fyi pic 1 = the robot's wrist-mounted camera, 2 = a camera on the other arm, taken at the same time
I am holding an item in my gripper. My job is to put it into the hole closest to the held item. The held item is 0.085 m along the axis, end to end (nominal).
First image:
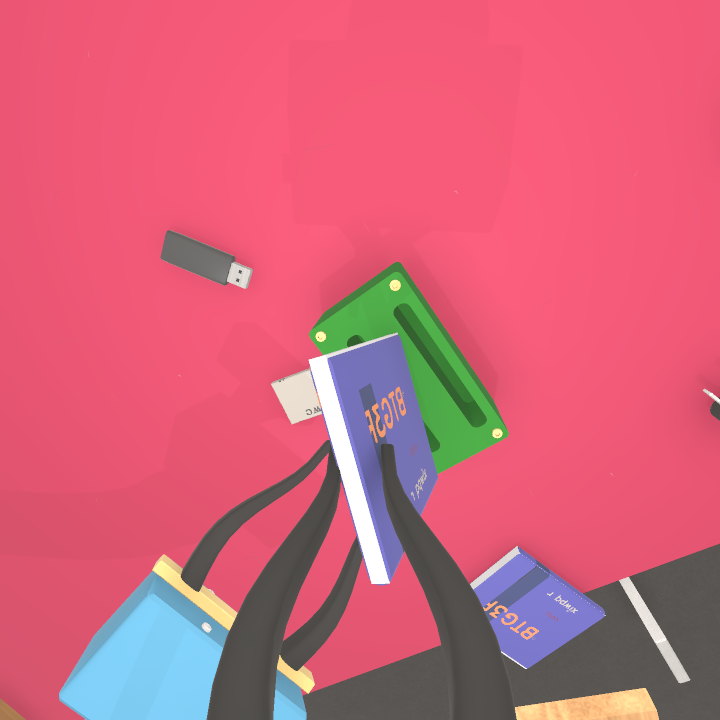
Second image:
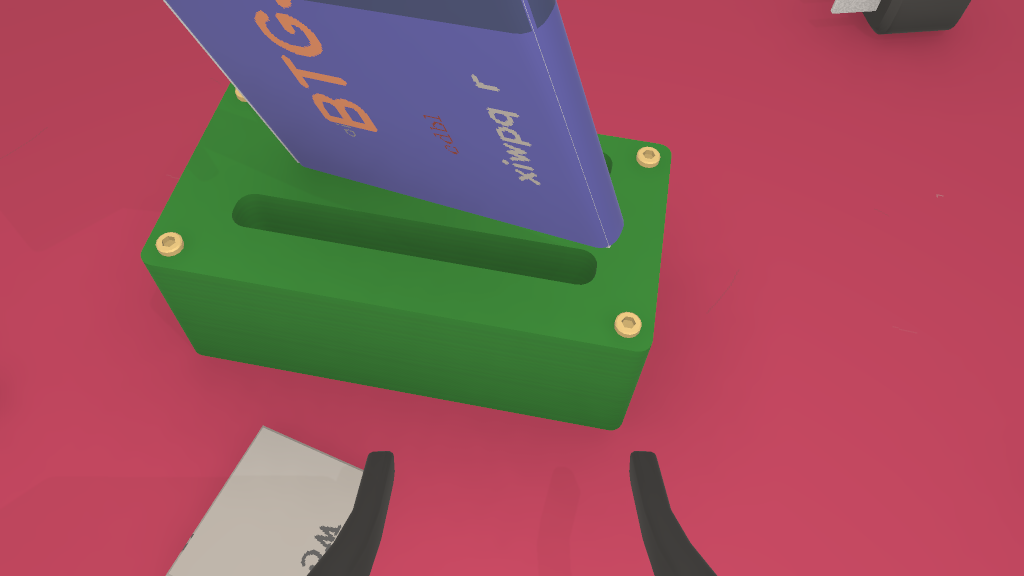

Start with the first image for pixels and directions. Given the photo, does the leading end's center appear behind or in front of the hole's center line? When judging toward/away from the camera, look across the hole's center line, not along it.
Behind
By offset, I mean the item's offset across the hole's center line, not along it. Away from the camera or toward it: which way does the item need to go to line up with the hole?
toward
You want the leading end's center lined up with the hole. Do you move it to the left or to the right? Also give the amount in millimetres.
Left, 8.8 mm
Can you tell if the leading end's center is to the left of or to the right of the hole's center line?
Right
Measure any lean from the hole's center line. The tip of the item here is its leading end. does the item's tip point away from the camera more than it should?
yes
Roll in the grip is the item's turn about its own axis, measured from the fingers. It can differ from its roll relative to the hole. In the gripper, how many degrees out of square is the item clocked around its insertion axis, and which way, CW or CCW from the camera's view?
16° CCW
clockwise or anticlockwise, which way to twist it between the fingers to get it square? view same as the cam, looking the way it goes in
clockwise
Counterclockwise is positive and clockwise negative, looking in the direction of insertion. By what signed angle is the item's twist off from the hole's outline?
-17°
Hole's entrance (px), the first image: [395, 396]
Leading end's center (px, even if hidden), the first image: [411, 408]
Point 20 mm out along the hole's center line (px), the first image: [394, 413]
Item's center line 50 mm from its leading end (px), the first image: [382, 439]
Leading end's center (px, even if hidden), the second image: [447, 189]
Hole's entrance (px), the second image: [412, 238]
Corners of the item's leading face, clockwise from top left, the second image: [315, 140], [624, 219], [609, 249], [299, 164]
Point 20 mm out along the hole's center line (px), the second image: [406, 178]
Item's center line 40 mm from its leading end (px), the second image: [366, 54]
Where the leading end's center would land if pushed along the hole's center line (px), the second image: [448, 220]
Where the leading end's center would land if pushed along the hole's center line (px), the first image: [411, 399]
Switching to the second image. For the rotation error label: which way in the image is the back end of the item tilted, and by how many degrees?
Left, 19°
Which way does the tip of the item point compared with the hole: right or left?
Right
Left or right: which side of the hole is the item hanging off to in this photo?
right
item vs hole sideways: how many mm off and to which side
8.0 mm, right
